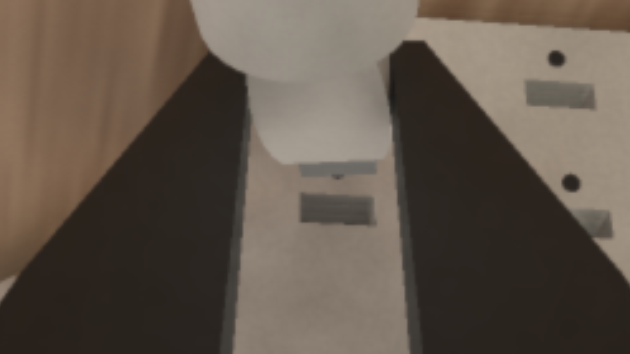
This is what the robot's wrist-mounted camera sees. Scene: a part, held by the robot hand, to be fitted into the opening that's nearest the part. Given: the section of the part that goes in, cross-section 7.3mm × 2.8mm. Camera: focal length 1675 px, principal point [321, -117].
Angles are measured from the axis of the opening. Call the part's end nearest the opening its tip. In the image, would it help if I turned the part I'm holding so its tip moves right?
No

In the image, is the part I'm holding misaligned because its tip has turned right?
Yes

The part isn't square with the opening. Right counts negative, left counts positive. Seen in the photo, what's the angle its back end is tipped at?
13.8°

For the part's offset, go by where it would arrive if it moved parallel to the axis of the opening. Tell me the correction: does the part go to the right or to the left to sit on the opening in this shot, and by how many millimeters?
To the right, 1 millimeter

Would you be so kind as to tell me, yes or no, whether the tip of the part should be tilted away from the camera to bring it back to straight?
No

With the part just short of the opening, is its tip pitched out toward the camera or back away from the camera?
Back away from the camera

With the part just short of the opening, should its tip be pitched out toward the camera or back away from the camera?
Out toward the camera
